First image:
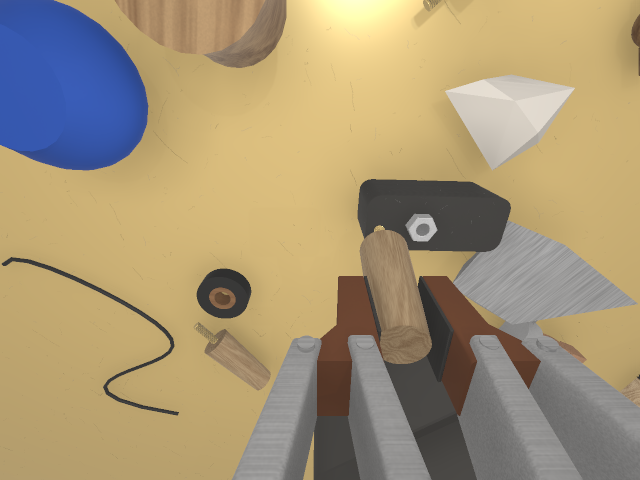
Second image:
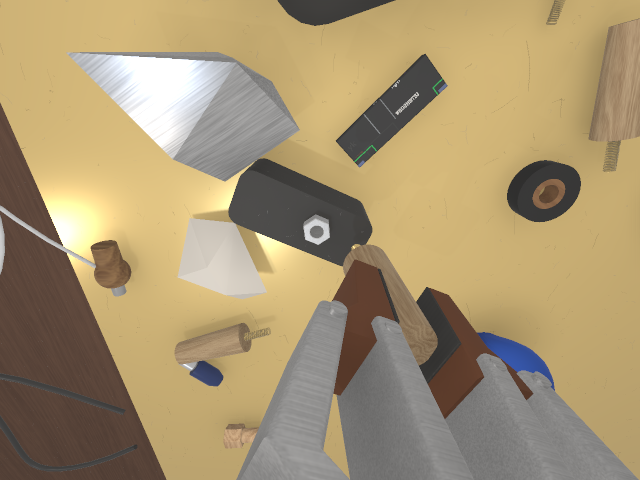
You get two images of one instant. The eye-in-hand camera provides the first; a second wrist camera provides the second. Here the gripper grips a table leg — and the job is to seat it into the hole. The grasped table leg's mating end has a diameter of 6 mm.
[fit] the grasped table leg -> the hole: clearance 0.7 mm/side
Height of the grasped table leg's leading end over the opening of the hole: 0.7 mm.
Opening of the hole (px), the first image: [423, 230]
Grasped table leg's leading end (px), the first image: [379, 230]
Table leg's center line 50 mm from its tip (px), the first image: [391, 290]
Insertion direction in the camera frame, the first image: [0.00, -0.43, 0.90]
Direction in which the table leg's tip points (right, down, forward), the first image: [0.08, -0.50, 0.86]
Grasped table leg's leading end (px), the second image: [356, 248]
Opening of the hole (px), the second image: [316, 232]
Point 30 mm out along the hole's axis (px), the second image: [316, 258]
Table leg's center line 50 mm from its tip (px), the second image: [384, 299]
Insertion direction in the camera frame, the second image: [0.00, -0.43, 0.90]
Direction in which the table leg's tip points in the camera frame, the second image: [-0.11, -0.38, 0.92]
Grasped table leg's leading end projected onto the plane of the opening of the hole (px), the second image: [356, 248]
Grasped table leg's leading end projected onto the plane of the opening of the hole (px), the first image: [379, 229]
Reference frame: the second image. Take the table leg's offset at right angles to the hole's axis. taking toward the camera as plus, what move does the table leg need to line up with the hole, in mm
+13 mm
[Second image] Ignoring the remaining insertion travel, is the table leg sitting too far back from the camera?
Yes.
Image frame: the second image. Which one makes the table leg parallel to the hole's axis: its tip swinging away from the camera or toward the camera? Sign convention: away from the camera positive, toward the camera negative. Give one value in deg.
-2
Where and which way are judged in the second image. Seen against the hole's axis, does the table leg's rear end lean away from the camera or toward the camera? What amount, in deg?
Toward, 2°
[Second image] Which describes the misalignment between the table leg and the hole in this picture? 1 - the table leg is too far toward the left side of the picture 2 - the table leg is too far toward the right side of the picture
2
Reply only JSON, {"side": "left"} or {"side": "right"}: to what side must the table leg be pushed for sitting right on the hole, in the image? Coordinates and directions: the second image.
{"side": "left"}
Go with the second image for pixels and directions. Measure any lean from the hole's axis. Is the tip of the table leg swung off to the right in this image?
No.
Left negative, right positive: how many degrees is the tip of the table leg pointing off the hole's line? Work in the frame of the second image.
-7°
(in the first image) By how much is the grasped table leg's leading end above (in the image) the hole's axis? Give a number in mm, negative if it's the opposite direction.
0
